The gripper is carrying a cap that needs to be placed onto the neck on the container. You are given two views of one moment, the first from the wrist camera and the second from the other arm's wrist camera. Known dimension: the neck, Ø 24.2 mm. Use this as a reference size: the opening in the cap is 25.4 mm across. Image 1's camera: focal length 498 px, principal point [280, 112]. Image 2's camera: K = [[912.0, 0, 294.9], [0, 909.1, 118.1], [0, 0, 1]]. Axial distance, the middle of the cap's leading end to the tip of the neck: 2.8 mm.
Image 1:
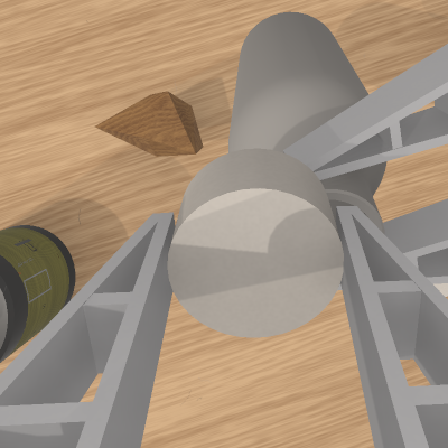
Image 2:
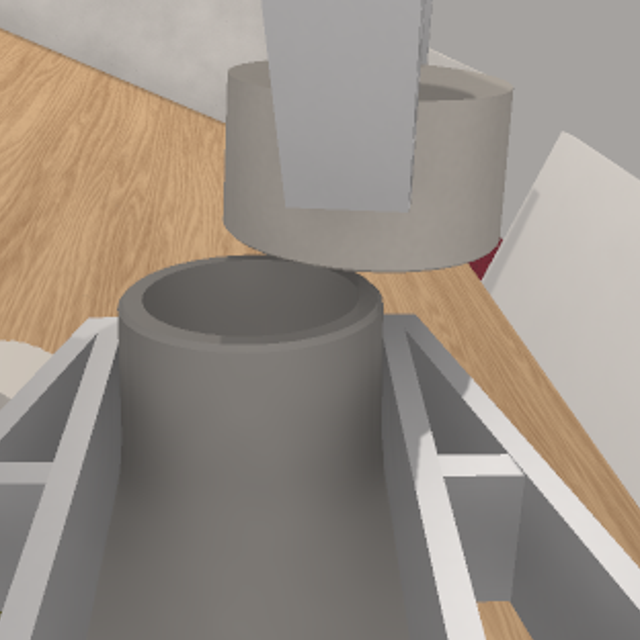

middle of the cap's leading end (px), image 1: [255, 216]
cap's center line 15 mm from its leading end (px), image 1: [256, 264]
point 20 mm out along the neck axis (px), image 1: [341, 314]
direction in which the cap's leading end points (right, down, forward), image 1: [-0.06, -0.33, 0.94]
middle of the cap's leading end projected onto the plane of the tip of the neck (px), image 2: [359, 251]
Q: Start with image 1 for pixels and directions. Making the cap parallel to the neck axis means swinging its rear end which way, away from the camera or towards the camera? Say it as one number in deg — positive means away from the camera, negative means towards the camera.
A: 3
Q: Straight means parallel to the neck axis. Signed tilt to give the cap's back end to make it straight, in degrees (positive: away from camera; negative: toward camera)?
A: +3°
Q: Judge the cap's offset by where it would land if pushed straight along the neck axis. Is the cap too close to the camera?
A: Yes.
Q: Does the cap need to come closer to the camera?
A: No.
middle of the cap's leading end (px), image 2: [359, 225]
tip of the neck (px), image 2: [251, 293]
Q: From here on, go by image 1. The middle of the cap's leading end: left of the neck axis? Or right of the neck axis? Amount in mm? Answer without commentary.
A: left, 13.5 mm
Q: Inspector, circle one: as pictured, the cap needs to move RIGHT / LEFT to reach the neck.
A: Right
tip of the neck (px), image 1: [326, 241]
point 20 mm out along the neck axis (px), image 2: [248, 77]
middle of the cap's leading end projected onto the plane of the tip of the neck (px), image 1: [255, 208]
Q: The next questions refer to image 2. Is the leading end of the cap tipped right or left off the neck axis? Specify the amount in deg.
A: left, 3 degrees
